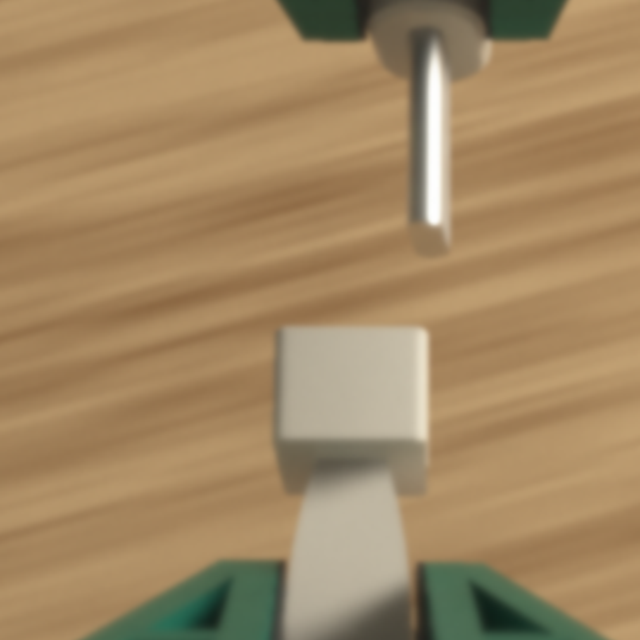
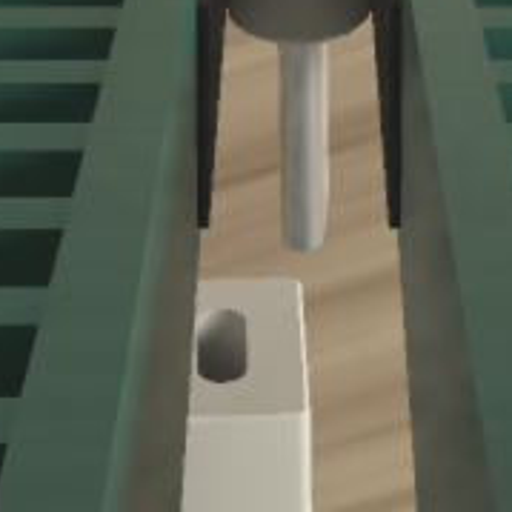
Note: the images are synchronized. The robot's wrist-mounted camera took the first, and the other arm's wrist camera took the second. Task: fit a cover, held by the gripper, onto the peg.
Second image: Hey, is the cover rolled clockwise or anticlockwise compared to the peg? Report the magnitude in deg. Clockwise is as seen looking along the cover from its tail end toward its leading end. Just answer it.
6° clockwise
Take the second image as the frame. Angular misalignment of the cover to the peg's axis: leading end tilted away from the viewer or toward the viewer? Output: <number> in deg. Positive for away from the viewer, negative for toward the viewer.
0
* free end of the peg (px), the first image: x=428, y=240
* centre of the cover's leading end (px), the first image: x=354, y=360
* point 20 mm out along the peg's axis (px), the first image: x=427, y=475
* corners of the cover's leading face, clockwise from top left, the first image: x=274, y=326, x=426, y=326, x=427, y=392, x=287, y=391
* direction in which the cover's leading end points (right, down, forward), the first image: [0.01, -0.96, 0.27]
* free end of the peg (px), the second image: x=305, y=218
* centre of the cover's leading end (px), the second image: x=221, y=344
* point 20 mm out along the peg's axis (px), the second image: x=308, y=460
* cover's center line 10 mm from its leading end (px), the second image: x=224, y=463
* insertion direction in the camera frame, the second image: [-0.01, -0.93, -0.36]
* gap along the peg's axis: 10.3 mm
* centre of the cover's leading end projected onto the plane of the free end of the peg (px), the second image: x=218, y=218
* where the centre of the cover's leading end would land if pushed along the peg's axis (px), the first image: x=355, y=241
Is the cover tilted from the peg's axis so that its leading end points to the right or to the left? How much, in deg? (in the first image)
0°
